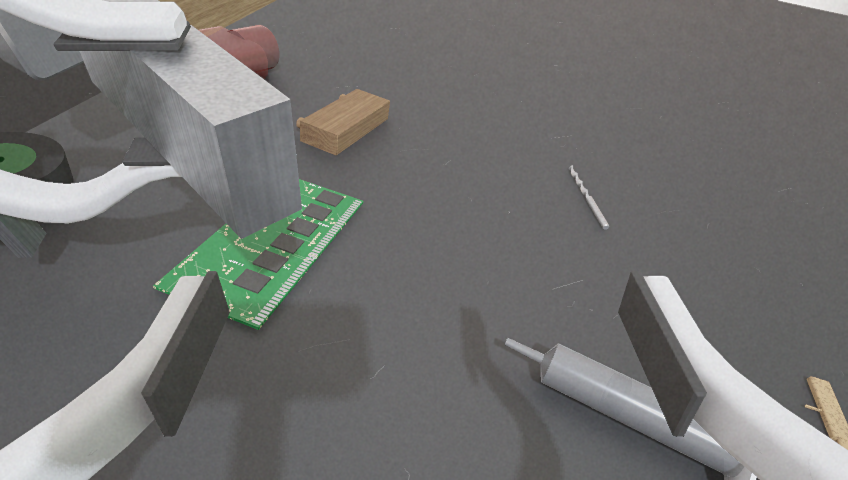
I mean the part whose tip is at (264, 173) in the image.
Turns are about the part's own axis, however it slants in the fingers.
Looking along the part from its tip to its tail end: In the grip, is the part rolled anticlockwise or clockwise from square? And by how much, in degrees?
clockwise, 6 degrees

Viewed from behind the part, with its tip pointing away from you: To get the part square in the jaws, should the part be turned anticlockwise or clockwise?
clockwise

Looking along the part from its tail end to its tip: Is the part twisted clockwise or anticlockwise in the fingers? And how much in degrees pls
anticlockwise, 6 degrees
